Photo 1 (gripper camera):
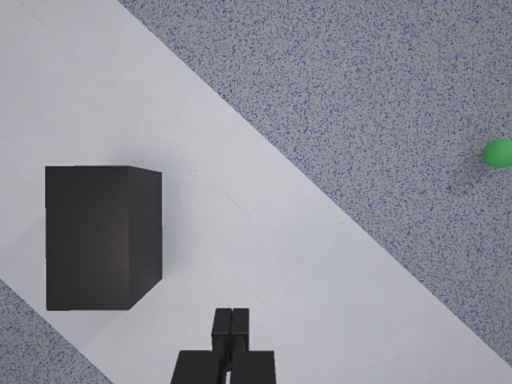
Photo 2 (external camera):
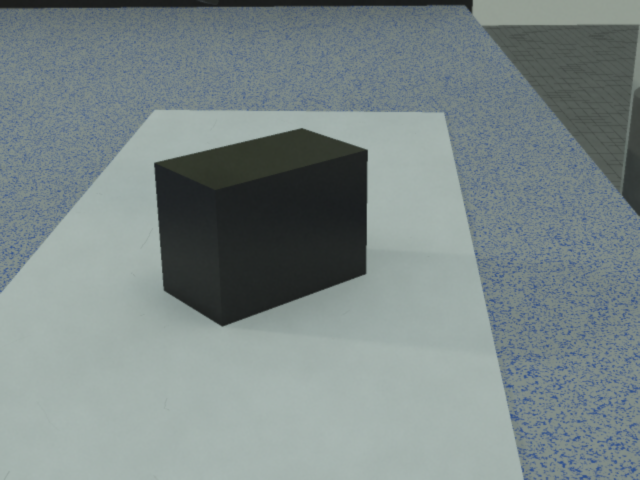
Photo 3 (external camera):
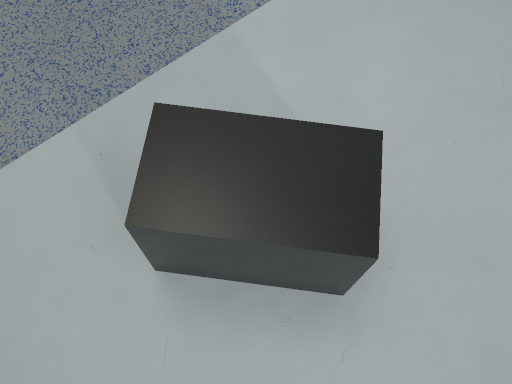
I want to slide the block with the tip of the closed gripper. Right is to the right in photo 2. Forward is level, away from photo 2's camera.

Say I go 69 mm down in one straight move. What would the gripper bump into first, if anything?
Nothing
